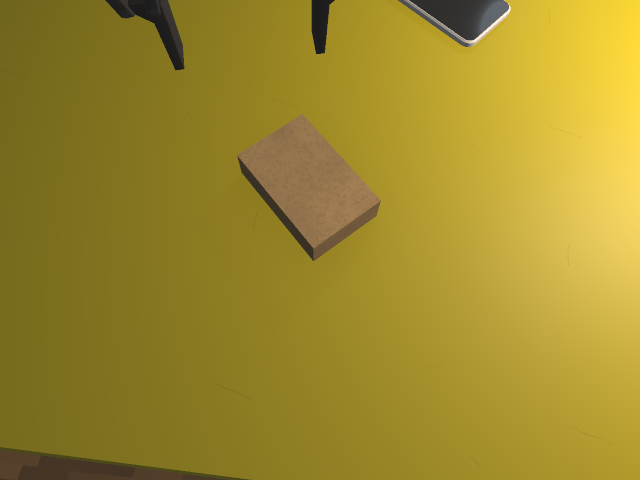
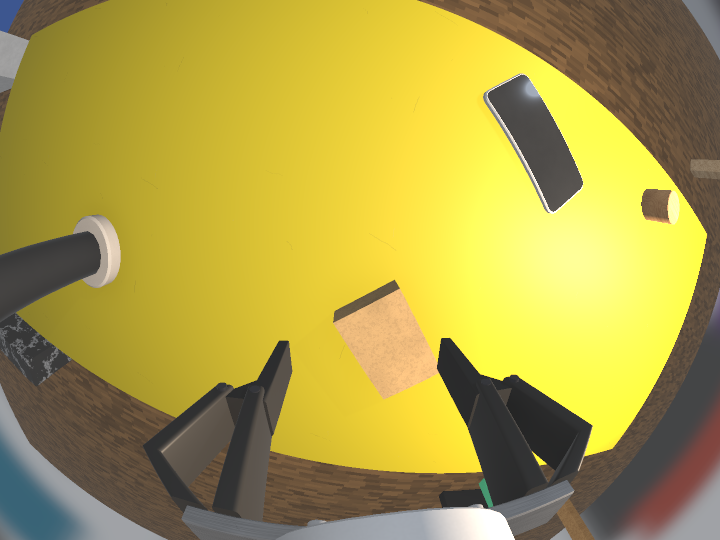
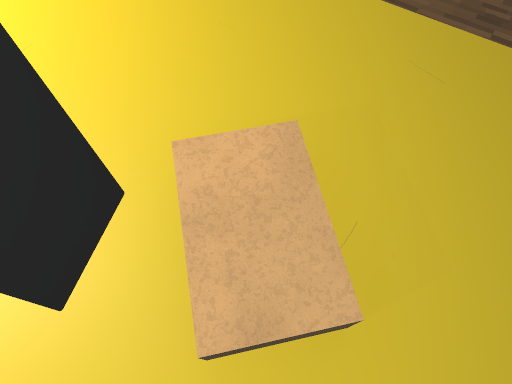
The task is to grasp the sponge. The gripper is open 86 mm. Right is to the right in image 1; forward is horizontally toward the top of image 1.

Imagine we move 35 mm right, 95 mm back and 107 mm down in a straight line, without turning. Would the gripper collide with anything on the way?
Yes.
